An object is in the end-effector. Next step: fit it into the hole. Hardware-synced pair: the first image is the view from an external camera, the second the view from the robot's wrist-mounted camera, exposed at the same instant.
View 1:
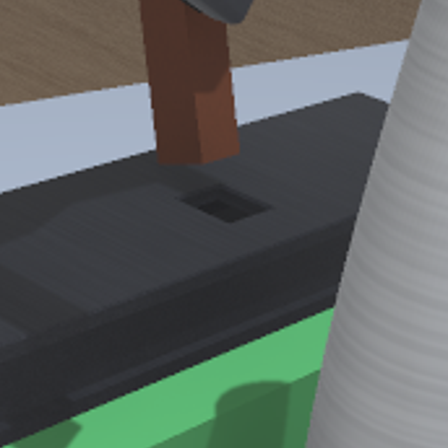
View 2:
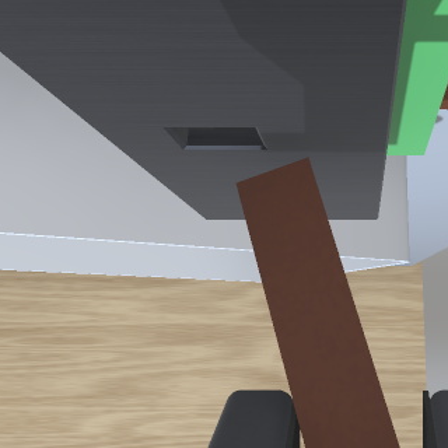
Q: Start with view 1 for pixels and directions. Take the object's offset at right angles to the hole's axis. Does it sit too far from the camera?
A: Yes.

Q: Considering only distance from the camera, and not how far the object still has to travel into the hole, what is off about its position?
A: It is too far from the camera

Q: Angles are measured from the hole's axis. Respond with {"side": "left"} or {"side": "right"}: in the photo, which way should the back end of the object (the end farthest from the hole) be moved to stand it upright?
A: {"side": "right"}

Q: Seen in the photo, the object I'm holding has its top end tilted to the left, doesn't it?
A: Yes

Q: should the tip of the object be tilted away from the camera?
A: yes

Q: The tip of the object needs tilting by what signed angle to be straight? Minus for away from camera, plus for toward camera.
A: -13°

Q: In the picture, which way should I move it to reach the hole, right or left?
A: right

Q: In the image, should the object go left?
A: No

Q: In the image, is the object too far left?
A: Yes
